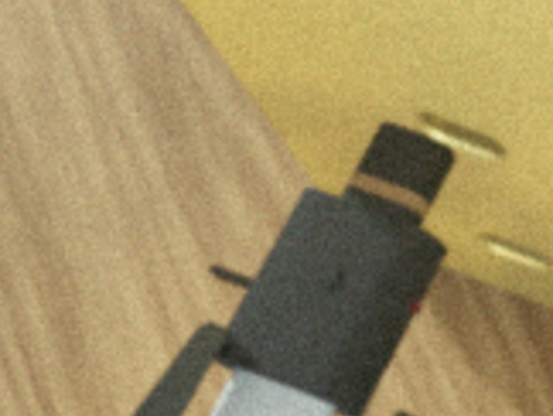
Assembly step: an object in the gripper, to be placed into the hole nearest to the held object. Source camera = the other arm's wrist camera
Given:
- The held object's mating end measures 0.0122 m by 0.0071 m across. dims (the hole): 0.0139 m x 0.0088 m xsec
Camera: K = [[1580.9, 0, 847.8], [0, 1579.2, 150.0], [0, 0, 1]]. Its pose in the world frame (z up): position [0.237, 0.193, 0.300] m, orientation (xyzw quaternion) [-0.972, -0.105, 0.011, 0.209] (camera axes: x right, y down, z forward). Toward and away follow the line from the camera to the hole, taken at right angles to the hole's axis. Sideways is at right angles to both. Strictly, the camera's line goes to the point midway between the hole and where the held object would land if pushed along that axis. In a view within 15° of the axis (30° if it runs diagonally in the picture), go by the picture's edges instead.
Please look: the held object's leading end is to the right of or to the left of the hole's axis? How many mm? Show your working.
Tip at (419, 139), hole at (461, 136)
Gap along the axis ≈ 2.8 mm
Pushed straight in, it lands at (428, 123)
Its miss has a component of 35.4 px left
Scale that way ≈ 6.79 px/mm
Offset = 35.4 / 6.79 = 5.2 mm
Answer: Left, 5.2 mm
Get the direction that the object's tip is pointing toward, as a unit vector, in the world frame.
[0.15, 0.99, 0.01]
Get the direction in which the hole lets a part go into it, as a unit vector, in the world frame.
[0.15, 0.99, 0.00]
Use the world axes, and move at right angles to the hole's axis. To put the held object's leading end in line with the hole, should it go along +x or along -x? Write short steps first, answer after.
Move right ≈ 5.2 mm, along [0.92, -0.14, -0.37]
Move to the far side ≈ -1.7 mm, along [-0.37, 0.06, -0.93]
x: 5.2 × 0.92 + -1.7 × -0.37 = 5.4 mm
Answer: +x
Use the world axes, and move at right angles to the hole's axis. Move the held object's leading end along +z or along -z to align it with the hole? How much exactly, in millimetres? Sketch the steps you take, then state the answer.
Move right ≈ 5.2 mm, along [0.92, -0.14, -0.37]
Move to the far side ≈ -1.7 mm, along [-0.37, 0.06, -0.93]
z: 5.2 × -0.37 + -1.7 × -0.93 = -0.3 mm
Answer: -z, 0.3 mm
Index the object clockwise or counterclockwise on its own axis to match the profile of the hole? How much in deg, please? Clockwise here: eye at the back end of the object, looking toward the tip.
Clockwise, 3°
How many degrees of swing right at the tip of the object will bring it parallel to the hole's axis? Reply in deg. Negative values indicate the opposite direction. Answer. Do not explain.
0
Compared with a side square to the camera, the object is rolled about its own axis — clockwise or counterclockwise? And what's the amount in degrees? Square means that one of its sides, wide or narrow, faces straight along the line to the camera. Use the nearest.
Counterclockwise, 26°
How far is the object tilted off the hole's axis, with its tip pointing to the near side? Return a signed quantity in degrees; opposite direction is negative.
1
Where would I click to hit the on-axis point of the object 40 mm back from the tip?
(289, 380)
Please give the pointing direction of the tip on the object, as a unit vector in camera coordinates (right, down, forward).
[0.36, -0.85, 0.38]
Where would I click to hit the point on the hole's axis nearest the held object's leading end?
(453, 152)
